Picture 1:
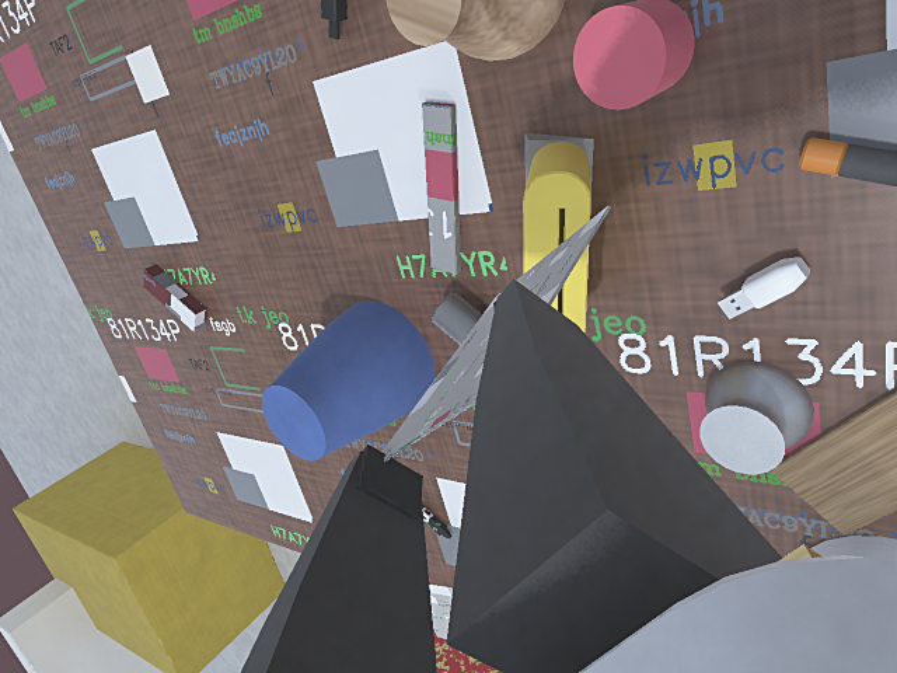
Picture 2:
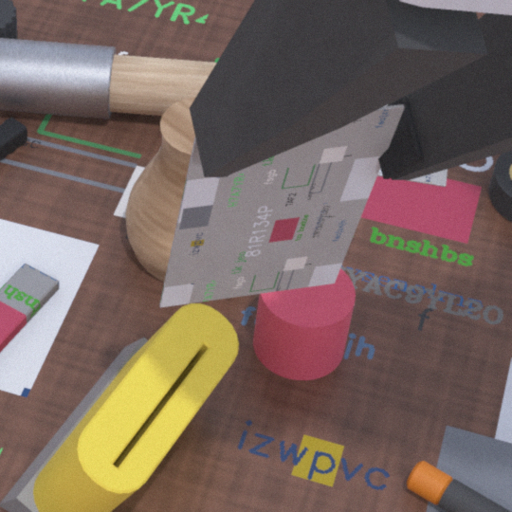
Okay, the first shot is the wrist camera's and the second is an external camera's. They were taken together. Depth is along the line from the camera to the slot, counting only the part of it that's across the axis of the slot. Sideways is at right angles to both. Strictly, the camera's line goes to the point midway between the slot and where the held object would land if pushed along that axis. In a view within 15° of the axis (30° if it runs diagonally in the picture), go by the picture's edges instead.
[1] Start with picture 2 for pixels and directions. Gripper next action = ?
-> Tilt the gripped card's rear end 15.0° down in the image and 8.7° away from the camera, pivoting on its tip. Turn it 44.4° counterclockwise, as seen from its rear end. Shift the gripped card 6.6 mm down in the image and 24.4 mm towards the camera. Then guide it straight in.

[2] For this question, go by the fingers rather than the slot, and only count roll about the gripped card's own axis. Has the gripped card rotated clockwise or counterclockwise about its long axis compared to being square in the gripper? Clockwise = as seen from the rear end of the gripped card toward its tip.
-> clockwise
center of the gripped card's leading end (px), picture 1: (548, 255)
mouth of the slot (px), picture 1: (560, 277)
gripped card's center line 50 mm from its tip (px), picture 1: (488, 344)
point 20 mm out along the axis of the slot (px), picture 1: (558, 300)
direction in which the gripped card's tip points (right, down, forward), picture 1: [0.43, -0.56, 0.71]
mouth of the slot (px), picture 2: (163, 403)
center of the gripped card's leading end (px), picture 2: (247, 294)
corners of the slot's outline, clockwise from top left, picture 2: (203, 343), (208, 347), (119, 466), (114, 462)
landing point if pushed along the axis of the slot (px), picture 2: (195, 343)
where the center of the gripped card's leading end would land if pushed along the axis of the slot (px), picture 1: (553, 215)

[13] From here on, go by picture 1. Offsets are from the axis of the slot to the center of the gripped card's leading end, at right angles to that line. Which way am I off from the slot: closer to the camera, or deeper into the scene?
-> Closer to the camera.

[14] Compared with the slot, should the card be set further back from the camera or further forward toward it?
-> Further back

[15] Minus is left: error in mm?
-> -4.7 mm

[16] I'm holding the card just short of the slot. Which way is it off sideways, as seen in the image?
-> Left.
